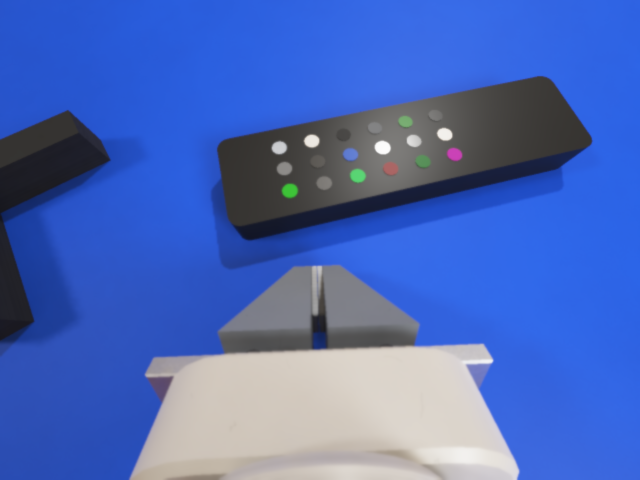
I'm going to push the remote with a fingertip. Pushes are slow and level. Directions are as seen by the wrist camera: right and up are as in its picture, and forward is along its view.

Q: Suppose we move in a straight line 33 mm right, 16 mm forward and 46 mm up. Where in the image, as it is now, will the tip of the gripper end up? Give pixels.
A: (383, 177)

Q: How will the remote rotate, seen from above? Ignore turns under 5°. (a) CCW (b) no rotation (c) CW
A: c

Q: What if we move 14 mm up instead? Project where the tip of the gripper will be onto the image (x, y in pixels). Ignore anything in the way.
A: (317, 243)
